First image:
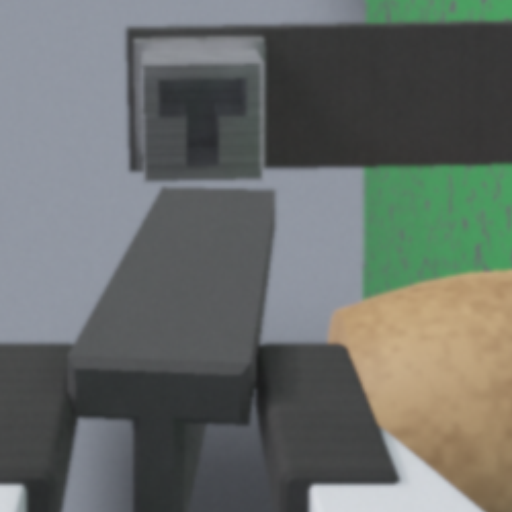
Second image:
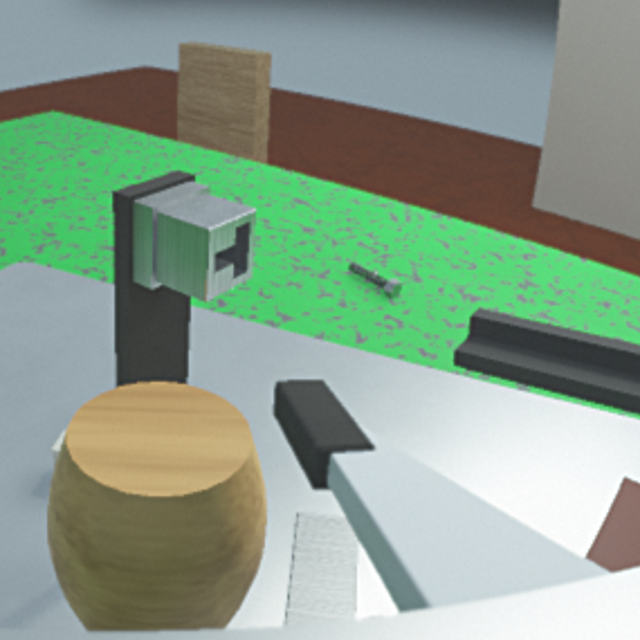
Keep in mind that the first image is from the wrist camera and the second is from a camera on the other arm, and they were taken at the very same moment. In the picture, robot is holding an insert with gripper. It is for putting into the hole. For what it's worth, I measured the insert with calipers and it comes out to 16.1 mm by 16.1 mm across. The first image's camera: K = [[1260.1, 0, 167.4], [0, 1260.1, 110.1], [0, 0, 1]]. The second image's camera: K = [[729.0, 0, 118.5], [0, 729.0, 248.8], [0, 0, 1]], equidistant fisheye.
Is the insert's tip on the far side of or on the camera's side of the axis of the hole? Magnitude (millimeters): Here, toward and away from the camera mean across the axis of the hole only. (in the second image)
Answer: 2.7 mm to the camera's side
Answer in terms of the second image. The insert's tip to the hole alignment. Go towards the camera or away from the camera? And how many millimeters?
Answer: 2.7 mm away
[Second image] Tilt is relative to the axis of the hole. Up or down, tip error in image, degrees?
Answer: Down 6°
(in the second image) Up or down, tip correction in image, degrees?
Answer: Up 6°
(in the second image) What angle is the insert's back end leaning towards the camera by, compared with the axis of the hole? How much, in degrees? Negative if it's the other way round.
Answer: 3
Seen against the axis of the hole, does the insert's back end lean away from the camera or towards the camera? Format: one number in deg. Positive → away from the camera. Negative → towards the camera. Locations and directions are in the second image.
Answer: -3
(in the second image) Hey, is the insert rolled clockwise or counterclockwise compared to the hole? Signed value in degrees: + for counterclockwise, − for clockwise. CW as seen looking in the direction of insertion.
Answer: -1
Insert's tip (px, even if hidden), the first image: (218, 241)
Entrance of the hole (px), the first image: (202, 122)
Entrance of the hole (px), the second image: (232, 255)
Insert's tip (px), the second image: (463, 345)
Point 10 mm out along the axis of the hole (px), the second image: (257, 264)
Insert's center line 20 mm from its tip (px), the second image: (532, 362)
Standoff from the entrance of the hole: 80.9 mm
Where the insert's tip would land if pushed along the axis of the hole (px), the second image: (226, 258)
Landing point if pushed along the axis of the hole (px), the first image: (203, 137)
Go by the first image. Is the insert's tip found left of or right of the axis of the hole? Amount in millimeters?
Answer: 0.1 mm right
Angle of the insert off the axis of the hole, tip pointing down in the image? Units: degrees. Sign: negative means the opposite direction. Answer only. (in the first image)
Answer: 0
